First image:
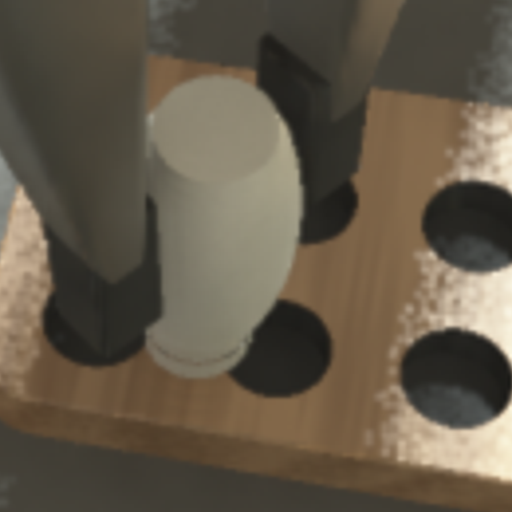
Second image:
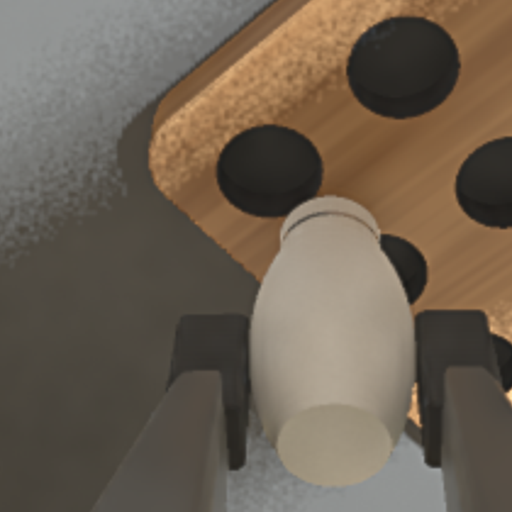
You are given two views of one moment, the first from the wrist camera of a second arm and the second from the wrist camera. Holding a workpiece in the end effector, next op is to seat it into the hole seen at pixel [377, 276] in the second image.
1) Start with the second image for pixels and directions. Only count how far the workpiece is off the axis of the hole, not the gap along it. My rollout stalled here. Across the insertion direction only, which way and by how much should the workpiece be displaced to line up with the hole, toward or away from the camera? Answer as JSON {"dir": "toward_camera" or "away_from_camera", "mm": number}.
{"dir": "away_from_camera", "mm": 10}
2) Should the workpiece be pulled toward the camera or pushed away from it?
pushed
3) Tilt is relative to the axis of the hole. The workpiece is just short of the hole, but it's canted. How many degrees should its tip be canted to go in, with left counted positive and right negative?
+2°
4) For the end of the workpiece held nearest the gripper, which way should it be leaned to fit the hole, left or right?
right
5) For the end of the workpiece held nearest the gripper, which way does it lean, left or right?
left
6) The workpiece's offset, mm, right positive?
-7 mm
